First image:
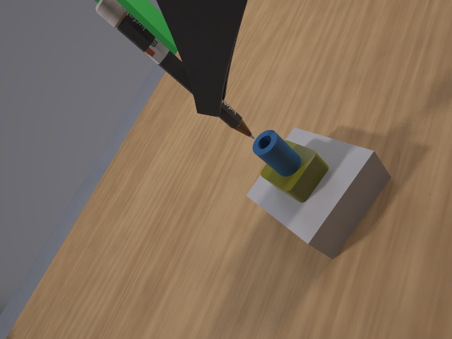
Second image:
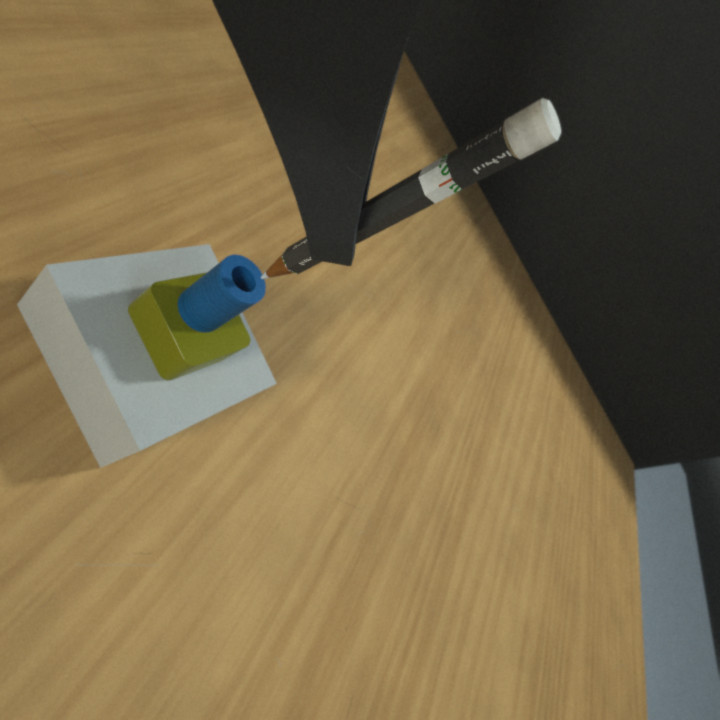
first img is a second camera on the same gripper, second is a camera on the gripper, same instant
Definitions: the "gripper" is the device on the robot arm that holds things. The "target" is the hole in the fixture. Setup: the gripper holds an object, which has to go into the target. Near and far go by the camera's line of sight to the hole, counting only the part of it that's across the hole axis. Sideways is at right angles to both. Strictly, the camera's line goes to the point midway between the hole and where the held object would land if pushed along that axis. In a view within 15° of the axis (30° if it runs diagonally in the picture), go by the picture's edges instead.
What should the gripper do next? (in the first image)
Swing the object's tail end 5° nearer to the camera, pivoting on its leading end. Move the object 3 mm toward the top of the picture and 2 mm nearer to the camera. Then slide it straight in.
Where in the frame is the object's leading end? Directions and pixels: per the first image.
(254, 138)
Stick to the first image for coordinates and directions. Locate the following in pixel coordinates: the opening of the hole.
(264, 142)
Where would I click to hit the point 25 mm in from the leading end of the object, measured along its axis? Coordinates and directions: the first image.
(227, 115)
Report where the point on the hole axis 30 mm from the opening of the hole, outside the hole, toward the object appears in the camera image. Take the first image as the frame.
(235, 115)
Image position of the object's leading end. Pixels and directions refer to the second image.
(261, 277)
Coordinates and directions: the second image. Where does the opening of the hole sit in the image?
(243, 278)
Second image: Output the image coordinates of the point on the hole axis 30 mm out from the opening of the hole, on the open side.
(296, 241)
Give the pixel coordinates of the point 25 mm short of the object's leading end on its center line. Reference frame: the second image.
(308, 252)
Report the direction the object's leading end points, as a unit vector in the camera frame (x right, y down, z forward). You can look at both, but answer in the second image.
[-0.75, 0.23, 0.62]
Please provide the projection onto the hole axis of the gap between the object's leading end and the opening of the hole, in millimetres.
6
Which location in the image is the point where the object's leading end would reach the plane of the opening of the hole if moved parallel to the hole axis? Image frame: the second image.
(251, 284)
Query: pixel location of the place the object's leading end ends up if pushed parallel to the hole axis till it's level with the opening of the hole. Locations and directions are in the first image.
(260, 143)
